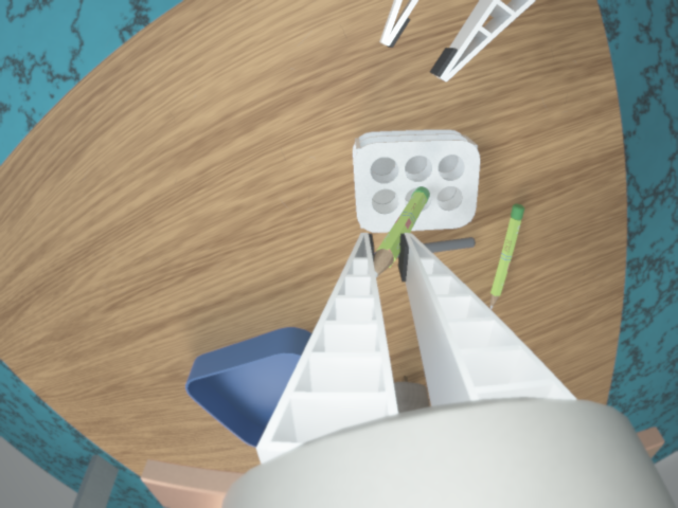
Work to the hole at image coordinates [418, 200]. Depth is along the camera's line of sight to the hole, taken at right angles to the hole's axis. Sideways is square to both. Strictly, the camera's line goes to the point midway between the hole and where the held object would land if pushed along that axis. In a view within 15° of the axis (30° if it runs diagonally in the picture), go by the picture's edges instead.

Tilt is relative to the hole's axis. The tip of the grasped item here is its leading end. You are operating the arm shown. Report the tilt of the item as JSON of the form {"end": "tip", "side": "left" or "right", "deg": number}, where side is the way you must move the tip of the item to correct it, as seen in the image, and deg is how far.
{"end": "tip", "side": "left", "deg": 18.3}

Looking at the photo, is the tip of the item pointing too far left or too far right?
It's pointing too far right.

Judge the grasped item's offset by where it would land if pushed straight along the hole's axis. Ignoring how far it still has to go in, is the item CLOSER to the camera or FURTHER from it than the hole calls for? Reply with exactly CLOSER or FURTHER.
CLOSER

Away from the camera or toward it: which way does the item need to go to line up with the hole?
away

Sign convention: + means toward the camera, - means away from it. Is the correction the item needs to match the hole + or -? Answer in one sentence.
The correction is -.

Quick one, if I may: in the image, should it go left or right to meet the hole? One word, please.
left

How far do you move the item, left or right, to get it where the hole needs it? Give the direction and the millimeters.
4.2 mm left

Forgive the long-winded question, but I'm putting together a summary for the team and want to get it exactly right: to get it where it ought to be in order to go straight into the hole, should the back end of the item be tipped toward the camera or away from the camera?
Away

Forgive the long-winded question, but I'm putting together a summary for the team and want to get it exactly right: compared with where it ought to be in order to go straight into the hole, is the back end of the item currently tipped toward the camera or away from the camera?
Toward
